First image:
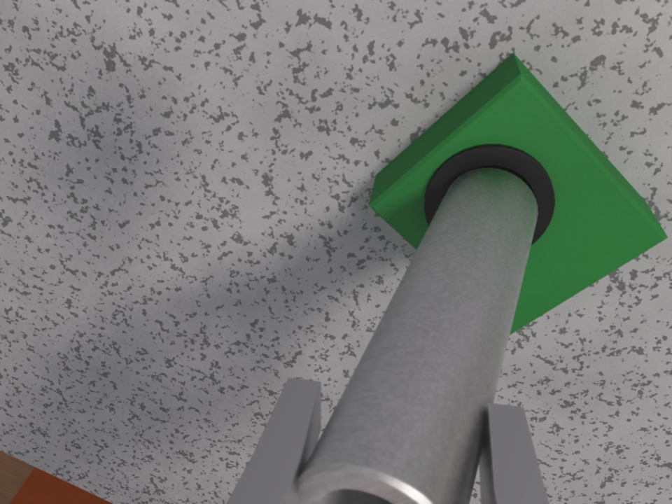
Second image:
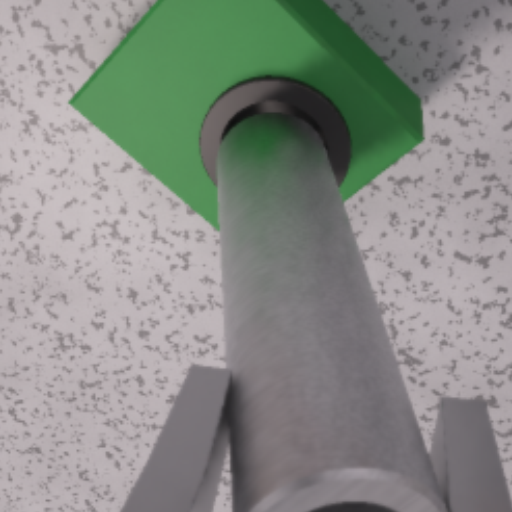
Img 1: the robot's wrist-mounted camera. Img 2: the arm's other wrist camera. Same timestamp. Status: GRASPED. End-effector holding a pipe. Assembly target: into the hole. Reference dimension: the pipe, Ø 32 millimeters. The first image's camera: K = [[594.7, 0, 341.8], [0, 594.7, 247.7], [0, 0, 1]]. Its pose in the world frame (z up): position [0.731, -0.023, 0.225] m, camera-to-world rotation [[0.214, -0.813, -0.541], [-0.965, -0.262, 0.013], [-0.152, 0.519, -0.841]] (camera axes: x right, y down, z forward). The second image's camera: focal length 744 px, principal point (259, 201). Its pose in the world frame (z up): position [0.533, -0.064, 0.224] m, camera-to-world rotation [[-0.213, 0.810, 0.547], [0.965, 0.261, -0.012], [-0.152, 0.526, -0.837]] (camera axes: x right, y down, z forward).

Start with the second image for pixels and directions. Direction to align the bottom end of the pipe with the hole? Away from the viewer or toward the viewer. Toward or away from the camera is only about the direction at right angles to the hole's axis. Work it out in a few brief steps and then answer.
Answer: The second image: tip at (271, 163), hole at (273, 151)
The first image: tip at (489, 210), hole at (488, 207)
Let g be the gap along the axis, d the offset away from the second image's camera, and s the offset to the right in the second image
s ≈ 0.3 mm
In the second image it looks 3.5 mm out along the axis: 0.49 g + 0.87 d = 3.5
In the first image it looks 1.1 mm out along the axis: 0.46 g - 0.79 d - 0.4 s = 1.1
Solving: g = 4.9 mm, d = 1.3 mm
Answer: toward
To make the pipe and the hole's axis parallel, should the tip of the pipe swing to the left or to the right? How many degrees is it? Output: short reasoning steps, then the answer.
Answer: Tip at (271, 163)
50 mm back along its center line: (289, 261)
If it were straight, that would be at (242, 267)
The difference has a component of 44.1 px to the right
At about 4.29 px/mm, that's 44.1 / 4.29 = 10.3 mm
Its tail end leans asin(10.3 / 50) = 12° that way, so its tip points to the left
Answer: 12 deg right
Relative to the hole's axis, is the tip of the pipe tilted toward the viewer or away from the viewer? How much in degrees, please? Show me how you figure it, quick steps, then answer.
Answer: Tip at (271, 163)
50 mm back along its center line: (289, 261)
If it were straight, that would be at (242, 267)
The difference has a component of 15.8 px toward the viewer
At about 3.42 px/mm, that's 15.8 / 3.42 = 4.6 mm
Its tail end leans asin(4.6 / 50) = 5° that way, so its tip points away from the viewer
Answer: 5 deg away
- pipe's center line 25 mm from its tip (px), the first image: (475, 247)
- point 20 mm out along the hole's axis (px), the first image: (491, 235)
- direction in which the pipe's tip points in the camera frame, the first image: [0.37, -0.52, 0.77]
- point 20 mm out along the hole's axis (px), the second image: (263, 186)
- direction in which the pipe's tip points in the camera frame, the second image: [-0.07, -0.49, 0.87]
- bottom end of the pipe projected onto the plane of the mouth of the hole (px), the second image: (273, 155)
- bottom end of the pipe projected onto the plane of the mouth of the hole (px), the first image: (488, 203)
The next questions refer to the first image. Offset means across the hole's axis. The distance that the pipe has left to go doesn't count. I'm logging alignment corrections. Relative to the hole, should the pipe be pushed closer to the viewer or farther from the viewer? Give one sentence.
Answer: It should be pushed farther from the viewer.
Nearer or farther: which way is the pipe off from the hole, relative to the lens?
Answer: Nearer
